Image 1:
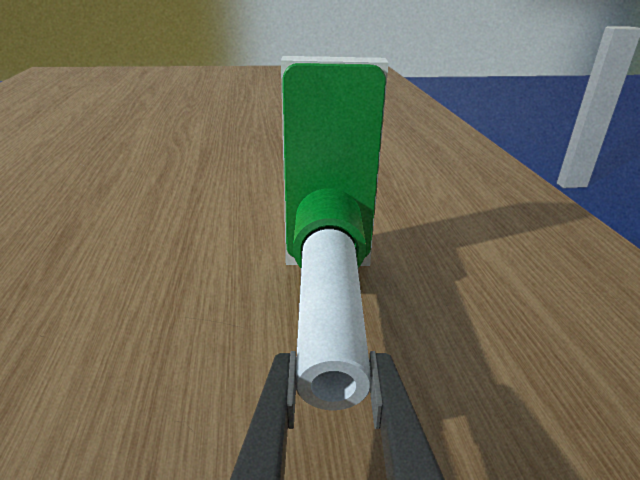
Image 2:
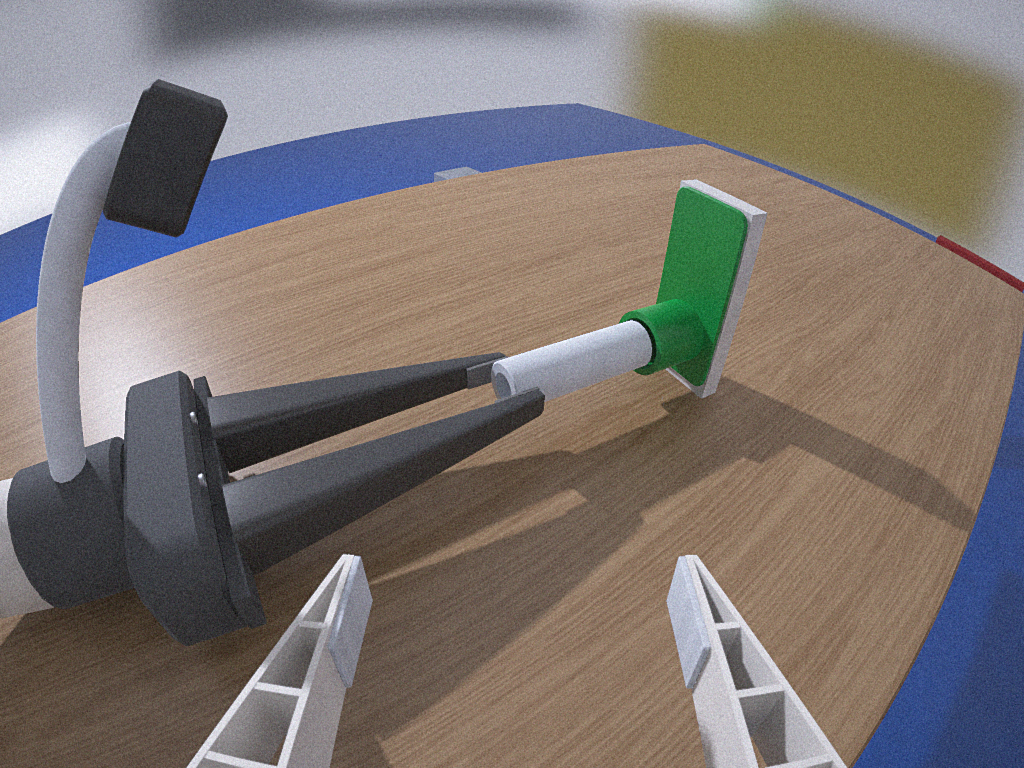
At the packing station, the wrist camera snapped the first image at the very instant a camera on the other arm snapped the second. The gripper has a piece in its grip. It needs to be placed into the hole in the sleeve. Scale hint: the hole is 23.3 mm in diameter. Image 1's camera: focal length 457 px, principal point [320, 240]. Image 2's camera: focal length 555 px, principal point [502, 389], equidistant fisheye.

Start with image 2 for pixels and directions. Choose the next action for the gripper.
It's lined up and straight, so slide it straight in.
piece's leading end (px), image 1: [328, 252]
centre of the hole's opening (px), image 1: [329, 250]
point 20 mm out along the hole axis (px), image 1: [330, 277]
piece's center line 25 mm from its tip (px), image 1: [330, 287]
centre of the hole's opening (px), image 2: [638, 343]
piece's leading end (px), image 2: [635, 343]
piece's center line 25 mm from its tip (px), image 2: [594, 357]
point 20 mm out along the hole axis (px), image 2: [606, 354]
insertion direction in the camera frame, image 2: [0.87, -0.29, 0.40]
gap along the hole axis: 1.6 mm
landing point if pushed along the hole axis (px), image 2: [638, 342]
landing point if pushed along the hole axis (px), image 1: [328, 250]
